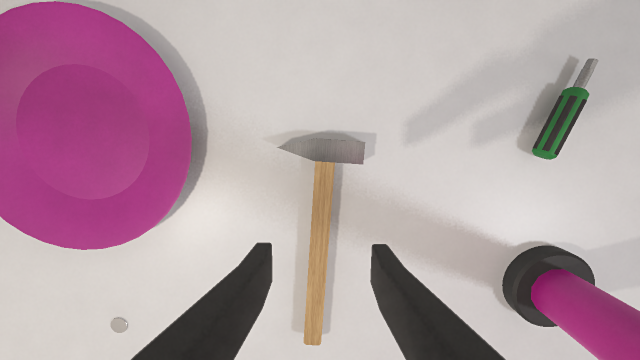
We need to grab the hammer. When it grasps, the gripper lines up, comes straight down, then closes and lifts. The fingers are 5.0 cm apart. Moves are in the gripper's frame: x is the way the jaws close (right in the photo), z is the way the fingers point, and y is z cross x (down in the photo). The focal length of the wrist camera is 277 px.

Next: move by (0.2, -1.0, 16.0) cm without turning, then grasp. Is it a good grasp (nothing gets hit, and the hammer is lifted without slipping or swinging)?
Yes.

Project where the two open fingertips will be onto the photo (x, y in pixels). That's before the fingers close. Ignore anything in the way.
(300, 185) and (347, 186)

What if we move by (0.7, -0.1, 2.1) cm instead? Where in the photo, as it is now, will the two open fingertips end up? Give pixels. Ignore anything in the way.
(291, 244) and (376, 245)

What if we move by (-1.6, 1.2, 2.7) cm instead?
(254, 260) and (336, 261)

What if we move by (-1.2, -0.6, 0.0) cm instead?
(248, 250) and (347, 251)

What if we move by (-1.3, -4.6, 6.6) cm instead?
(270, 160) and (339, 161)

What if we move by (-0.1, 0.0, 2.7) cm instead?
(279, 242) and (361, 243)

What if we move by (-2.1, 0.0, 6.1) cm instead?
(258, 224) and (327, 225)

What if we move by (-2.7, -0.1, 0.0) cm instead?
(218, 259) and (316, 261)

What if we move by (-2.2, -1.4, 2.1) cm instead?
(239, 222) and (326, 223)
